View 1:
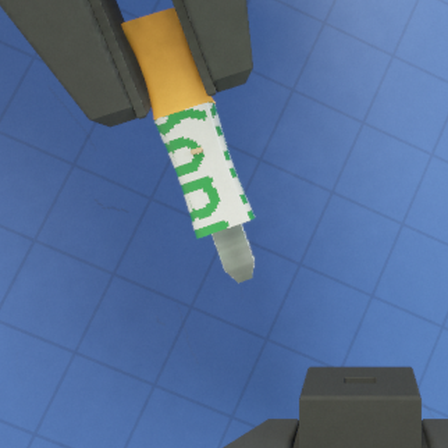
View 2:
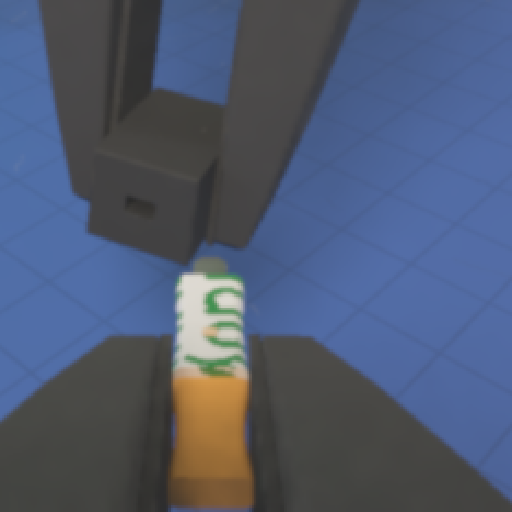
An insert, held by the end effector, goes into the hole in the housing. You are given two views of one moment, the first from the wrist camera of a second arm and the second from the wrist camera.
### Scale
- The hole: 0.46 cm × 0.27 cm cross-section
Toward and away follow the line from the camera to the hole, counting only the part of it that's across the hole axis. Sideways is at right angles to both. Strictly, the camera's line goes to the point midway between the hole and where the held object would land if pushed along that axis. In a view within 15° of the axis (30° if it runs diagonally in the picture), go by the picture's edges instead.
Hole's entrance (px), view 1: (360, 380)
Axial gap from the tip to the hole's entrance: 15.2 mm
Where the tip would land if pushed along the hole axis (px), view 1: (245, 394)
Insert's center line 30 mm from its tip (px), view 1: (167, 63)
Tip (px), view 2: (210, 260)
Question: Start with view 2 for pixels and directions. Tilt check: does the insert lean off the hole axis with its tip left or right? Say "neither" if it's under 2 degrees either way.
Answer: Left
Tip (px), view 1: (245, 280)
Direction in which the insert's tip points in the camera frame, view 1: [0.33, 0.94, 0.05]
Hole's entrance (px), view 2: (139, 208)
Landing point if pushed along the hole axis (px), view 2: (246, 201)
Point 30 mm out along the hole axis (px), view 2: (37, 333)
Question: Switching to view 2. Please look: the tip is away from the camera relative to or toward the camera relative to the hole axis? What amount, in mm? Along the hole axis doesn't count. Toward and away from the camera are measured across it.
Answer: Toward, 11.8 mm
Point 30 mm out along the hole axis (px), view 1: (360, 169)
